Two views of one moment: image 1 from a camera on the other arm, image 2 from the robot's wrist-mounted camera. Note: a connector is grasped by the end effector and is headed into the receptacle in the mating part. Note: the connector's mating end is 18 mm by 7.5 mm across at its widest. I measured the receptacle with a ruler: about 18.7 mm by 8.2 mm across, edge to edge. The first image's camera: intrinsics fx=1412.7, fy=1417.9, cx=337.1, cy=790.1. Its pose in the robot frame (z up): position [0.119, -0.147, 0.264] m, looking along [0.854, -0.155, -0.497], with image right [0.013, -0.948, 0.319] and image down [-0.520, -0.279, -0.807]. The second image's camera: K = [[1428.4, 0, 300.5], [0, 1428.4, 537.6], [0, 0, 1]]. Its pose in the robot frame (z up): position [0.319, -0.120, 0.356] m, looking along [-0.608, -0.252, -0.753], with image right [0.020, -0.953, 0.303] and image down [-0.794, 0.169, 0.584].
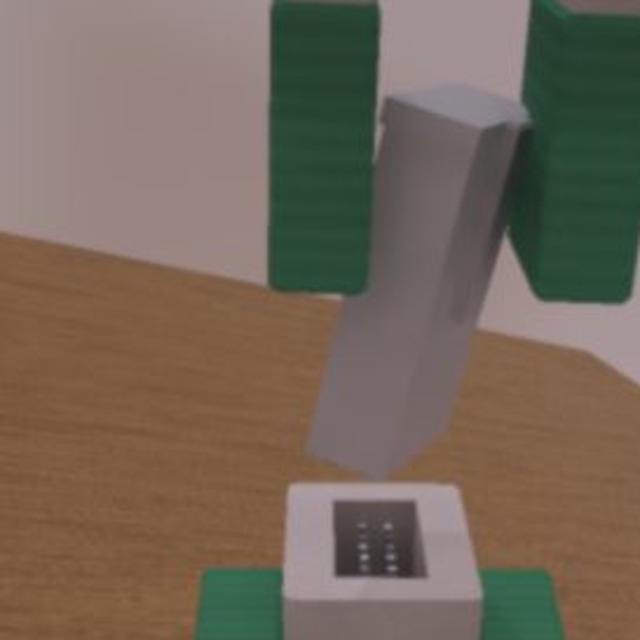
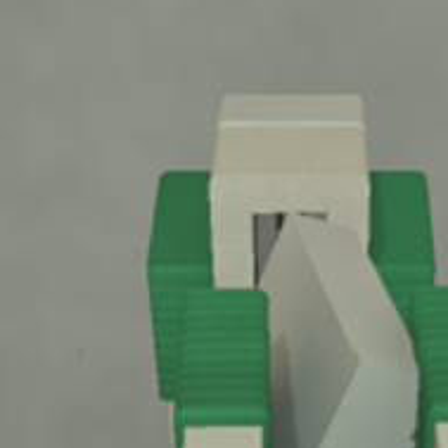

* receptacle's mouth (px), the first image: (377, 536)
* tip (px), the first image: (378, 443)
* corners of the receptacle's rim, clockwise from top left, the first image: (332, 499), (416, 500), (428, 578), (334, 577)
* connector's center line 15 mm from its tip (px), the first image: (422, 280)
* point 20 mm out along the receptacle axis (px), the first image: (383, 315)
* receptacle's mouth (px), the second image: (290, 289)
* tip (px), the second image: (289, 292)
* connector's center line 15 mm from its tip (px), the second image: (321, 370)
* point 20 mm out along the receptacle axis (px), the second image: (288, 385)
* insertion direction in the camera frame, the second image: [0.01, -0.62, 0.78]
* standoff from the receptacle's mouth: 8 mm
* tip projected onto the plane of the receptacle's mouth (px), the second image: (290, 259)
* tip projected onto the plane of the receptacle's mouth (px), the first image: (376, 521)

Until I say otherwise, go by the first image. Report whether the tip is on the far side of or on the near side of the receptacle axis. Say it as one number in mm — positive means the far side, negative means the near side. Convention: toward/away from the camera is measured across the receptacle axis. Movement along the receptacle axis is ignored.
4

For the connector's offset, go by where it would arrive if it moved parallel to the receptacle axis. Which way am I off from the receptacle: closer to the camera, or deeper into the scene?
Deeper into the scene.

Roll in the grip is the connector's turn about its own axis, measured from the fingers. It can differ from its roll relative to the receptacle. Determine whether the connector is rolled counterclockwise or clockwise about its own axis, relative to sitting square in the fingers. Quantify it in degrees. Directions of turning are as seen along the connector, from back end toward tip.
22.7° clockwise

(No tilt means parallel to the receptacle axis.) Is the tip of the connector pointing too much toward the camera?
No

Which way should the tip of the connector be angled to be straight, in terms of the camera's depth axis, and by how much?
Toward the camera, 1.9°

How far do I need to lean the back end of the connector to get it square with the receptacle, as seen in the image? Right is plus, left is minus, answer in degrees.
-13.3°

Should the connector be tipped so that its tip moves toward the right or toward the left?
Its tip should move toward the right.

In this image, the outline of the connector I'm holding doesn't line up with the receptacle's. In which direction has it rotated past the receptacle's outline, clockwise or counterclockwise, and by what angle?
Clockwise, 22.4°.

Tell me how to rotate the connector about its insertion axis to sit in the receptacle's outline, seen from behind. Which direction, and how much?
Counterclockwise, 22.4 degrees

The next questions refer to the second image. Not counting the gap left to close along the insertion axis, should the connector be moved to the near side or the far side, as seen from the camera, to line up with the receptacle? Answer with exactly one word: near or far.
far

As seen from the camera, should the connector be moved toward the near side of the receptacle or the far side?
far
